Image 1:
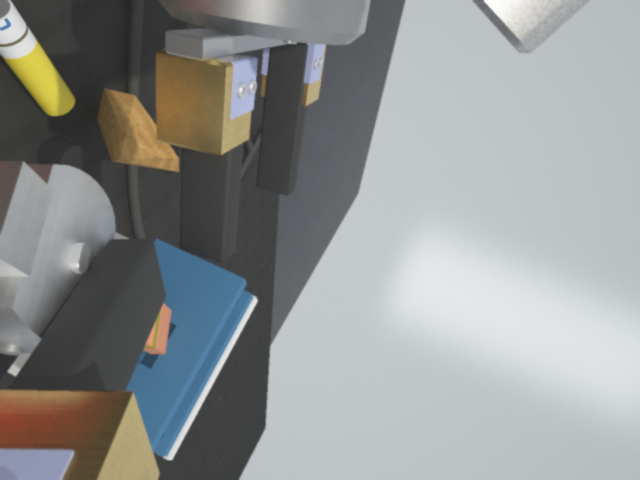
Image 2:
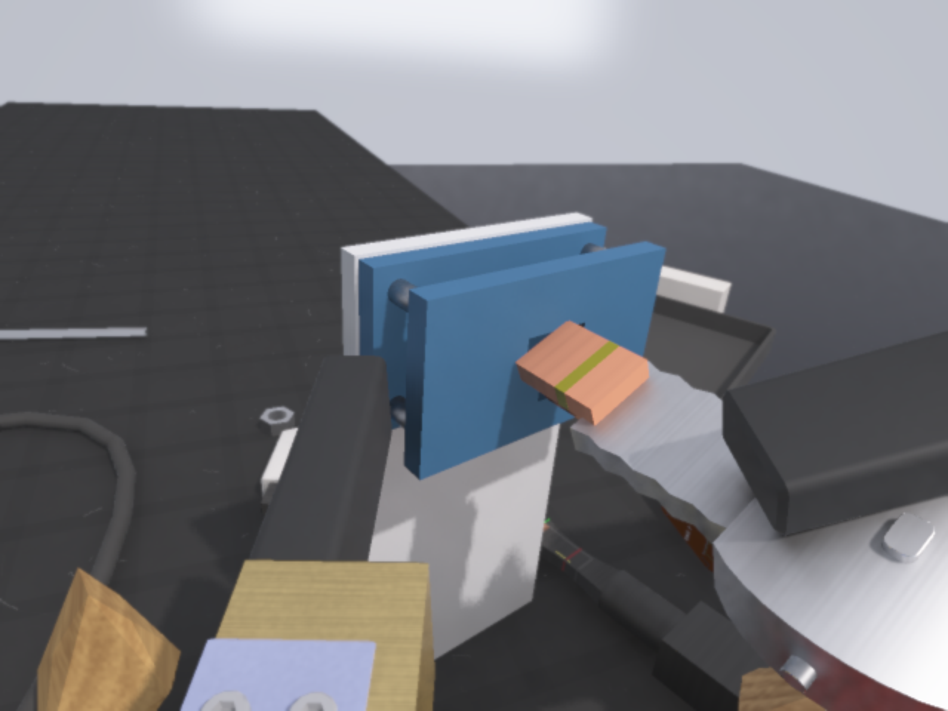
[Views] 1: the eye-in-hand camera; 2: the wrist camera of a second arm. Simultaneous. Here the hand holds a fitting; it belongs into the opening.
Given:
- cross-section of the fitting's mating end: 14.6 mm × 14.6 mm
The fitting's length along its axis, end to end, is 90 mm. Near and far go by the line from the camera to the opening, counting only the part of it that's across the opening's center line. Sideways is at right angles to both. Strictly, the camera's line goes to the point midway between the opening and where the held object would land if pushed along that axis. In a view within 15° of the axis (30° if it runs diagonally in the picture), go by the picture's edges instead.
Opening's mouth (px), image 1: [144, 336]
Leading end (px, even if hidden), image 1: [147, 332]
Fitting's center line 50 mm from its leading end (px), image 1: [77, 284]
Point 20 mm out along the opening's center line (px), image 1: [120, 321]
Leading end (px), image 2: [547, 366]
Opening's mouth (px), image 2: [553, 364]
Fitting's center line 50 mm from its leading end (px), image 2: [776, 502]
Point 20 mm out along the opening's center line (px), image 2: [628, 409]
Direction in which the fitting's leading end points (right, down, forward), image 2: [-0.61, -0.40, 0.68]
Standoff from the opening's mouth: 0 mm
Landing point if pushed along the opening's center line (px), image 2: [547, 366]
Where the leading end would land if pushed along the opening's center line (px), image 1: [147, 332]
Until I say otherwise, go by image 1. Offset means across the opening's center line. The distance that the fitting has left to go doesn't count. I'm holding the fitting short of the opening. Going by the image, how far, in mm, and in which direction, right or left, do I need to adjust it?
1 mm, left
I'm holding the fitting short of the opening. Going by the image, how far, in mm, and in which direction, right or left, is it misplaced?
1 mm, right
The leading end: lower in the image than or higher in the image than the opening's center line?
Higher
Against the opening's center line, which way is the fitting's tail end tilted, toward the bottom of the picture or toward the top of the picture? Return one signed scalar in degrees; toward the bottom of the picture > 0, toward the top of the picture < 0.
0
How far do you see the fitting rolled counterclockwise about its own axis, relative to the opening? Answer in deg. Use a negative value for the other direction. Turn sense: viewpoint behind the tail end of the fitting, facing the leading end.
24
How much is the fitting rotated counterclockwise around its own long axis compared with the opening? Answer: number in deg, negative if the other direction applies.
24
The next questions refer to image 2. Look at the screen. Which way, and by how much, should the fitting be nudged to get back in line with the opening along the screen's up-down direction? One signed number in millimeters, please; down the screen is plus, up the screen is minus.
-1 mm
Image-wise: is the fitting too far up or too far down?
Too far down
